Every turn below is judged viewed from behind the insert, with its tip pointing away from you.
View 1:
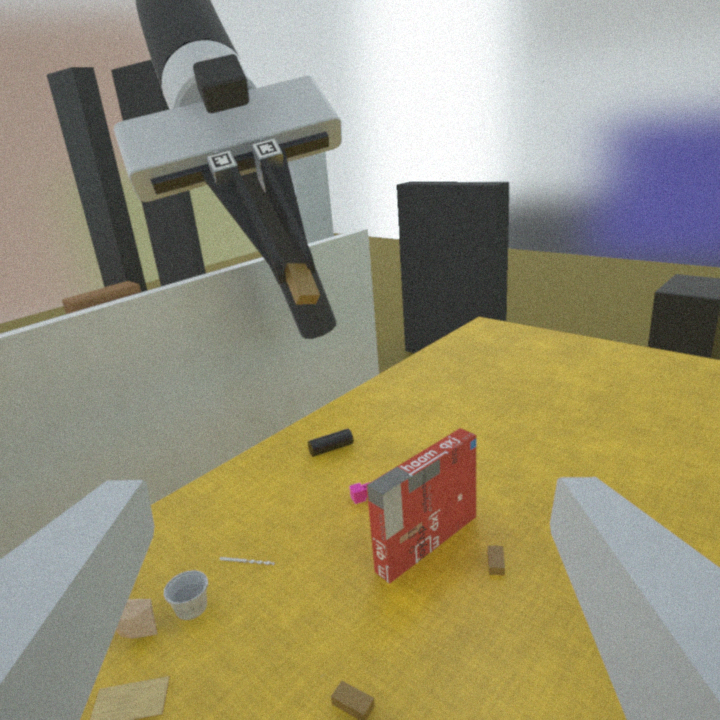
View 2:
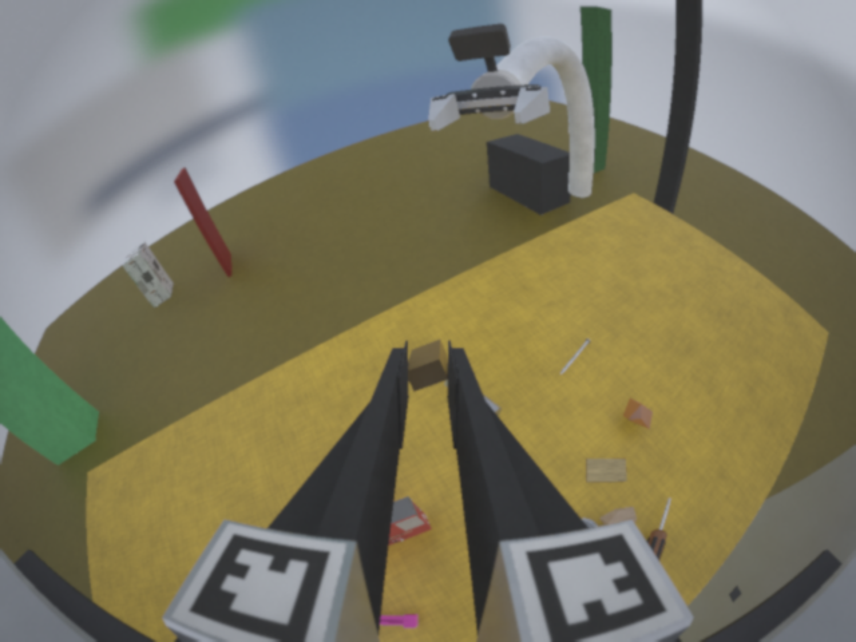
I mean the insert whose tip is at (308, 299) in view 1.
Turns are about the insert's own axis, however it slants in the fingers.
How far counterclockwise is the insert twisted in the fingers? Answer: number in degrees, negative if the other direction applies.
+23
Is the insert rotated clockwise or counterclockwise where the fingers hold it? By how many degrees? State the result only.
Counterclockwise, 23 degrees
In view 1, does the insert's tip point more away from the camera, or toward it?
Toward
